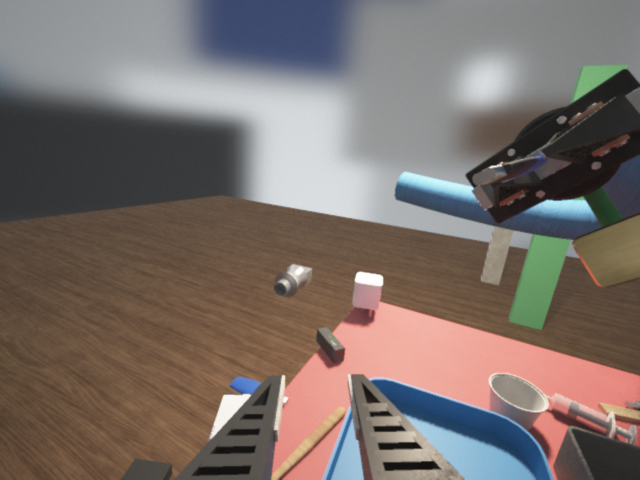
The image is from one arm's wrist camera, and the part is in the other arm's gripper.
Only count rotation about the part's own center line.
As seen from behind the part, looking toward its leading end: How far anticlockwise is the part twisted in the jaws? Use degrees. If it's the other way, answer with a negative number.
7
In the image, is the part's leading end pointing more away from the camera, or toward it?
Toward
